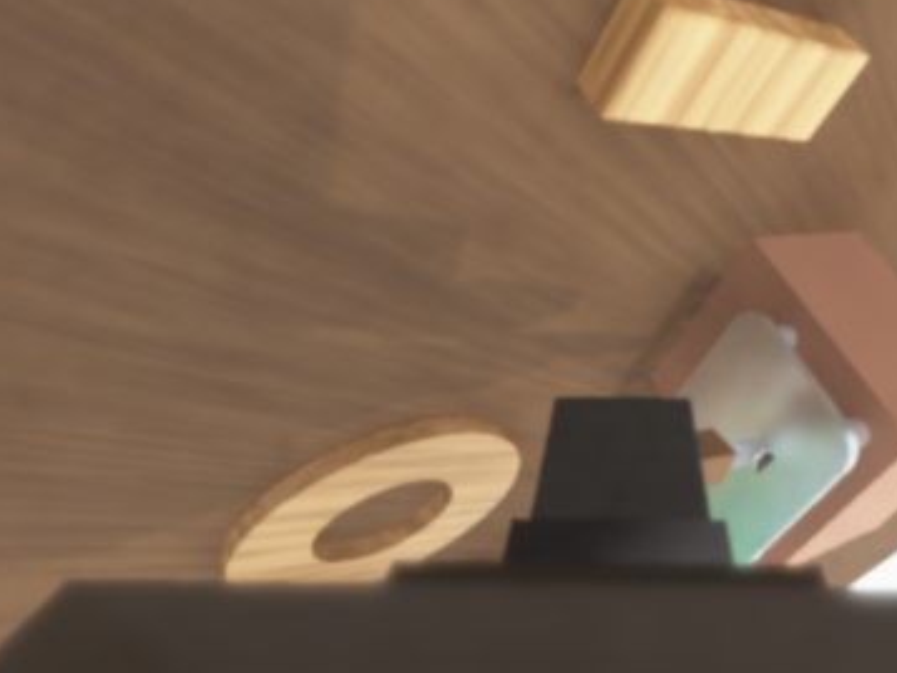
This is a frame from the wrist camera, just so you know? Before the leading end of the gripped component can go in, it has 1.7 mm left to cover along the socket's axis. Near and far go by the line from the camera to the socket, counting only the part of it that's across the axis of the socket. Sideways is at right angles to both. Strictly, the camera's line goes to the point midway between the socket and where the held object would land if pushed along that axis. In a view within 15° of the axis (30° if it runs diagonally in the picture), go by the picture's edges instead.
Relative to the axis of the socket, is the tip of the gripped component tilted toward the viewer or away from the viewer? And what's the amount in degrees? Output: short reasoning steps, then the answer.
Tip at (752, 449)
10 mm back along its center line: (718, 455)
If it were straight, that would be at (713, 461)
The difference has a component of 6.1 px toward the viewer
At about 3.96 px/mm, that's 6.1 / 3.96 = 1.5 mm
Its tail end leans asin(1.5 / 10) = 9° that way, so its tip points away from the viewer
Answer: 9° away
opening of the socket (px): (762, 460)
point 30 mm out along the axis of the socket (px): (636, 501)
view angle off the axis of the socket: 44°
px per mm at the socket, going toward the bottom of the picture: 5.9
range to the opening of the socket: 15.7 cm
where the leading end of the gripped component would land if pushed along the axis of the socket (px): (758, 447)
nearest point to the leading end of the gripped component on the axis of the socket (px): (756, 462)
